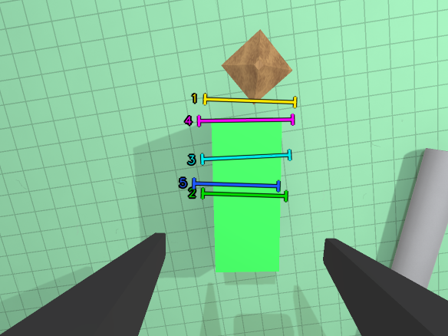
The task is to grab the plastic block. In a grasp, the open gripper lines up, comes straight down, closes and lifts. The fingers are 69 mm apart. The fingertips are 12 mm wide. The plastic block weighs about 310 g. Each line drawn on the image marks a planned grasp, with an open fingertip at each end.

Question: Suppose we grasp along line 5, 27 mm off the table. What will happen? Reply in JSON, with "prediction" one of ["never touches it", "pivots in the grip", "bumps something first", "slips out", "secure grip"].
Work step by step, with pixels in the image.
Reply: Open fingertips: (193, 183) and (278, 186)
Way in: clear.
The fingers overlap it by 41 mm from their tips.
Width at the pads: 46 mm
Once gripped, the pads press on it head-on.
Weight: about 310 g
Center of mass: (244, 188), 1 mm horizontally from the middle of where it's gripped
The pads can hold that.
Answer: {"prediction": "secure grip"}
